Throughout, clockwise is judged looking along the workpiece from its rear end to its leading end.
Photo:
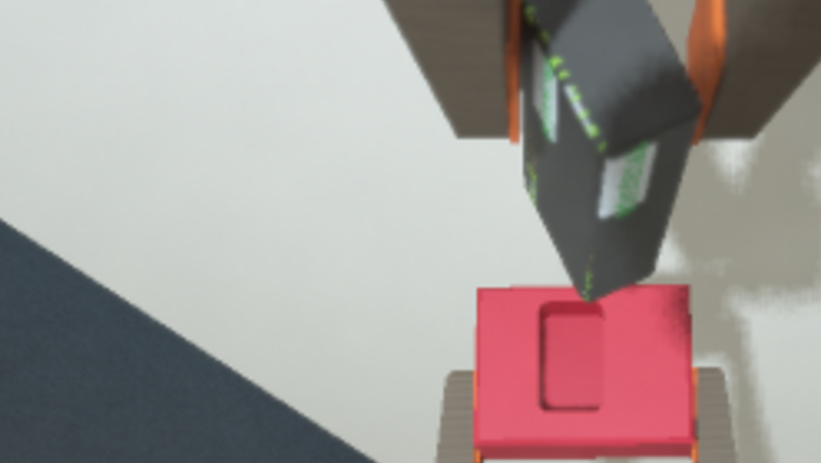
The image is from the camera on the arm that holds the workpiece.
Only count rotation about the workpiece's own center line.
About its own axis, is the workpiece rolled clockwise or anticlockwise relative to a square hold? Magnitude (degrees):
25° anticlockwise
